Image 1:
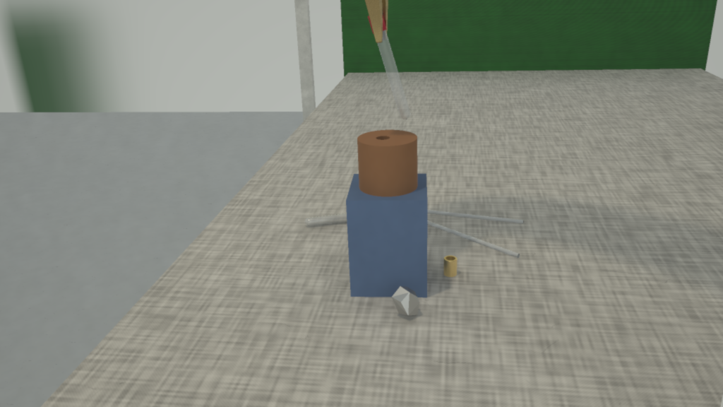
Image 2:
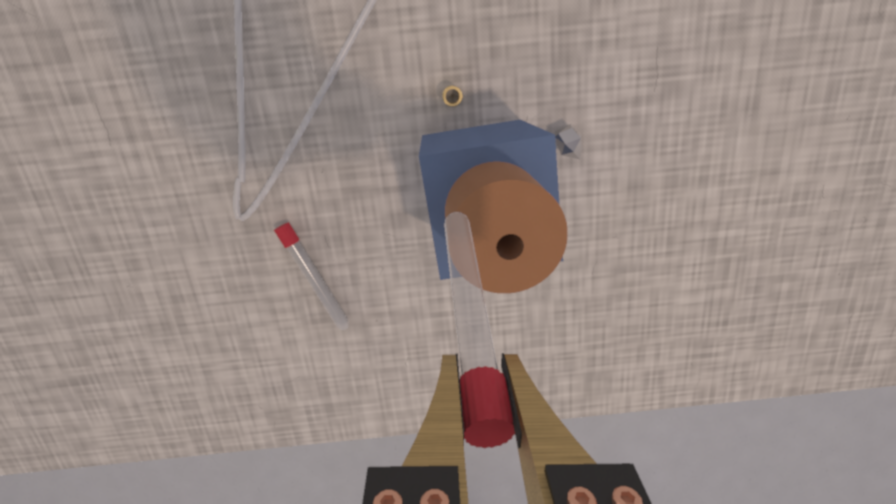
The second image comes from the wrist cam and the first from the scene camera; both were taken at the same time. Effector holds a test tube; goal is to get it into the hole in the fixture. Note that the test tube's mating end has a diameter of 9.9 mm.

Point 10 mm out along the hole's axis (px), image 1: (382, 126)
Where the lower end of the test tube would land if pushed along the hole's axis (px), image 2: (454, 210)
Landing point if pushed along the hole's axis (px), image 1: (406, 131)
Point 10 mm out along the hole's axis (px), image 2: (513, 255)

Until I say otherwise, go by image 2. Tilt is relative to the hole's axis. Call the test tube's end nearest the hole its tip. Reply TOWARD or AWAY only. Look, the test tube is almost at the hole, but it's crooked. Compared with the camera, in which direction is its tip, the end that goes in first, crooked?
TOWARD

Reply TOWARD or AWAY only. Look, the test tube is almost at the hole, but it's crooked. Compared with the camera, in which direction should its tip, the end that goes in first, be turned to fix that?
AWAY
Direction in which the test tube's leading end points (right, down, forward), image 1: [0.31, 0.89, 0.33]
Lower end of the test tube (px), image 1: (406, 119)
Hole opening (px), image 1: (382, 137)
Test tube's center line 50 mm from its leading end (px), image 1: (390, 65)
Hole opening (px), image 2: (510, 247)

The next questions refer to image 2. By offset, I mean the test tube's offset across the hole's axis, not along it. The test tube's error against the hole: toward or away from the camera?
Toward

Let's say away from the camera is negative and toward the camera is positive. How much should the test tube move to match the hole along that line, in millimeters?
-24.1 mm
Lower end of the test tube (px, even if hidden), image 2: (456, 218)
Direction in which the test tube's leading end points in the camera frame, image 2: [-0.07, -0.60, 0.80]
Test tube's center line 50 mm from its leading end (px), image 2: (469, 303)

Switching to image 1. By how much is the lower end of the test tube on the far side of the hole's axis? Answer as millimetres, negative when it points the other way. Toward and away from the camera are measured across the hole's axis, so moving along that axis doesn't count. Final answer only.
20.9

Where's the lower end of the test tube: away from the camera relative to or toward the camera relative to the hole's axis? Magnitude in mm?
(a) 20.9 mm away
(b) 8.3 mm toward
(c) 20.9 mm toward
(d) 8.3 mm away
a
